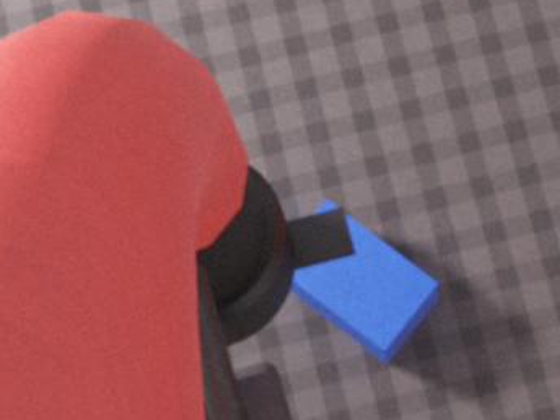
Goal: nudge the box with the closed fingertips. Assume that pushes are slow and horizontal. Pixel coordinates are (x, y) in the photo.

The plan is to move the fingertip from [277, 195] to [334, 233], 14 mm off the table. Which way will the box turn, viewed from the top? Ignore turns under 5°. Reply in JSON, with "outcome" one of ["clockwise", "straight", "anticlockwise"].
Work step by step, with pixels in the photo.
In the photo, it goes mostly right.
The center of mass is at [356, 283].
The push's line passes above the center of mass.
Pushing right, above the center of mass, turns it clockwise.
Answer: {"outcome": "clockwise"}
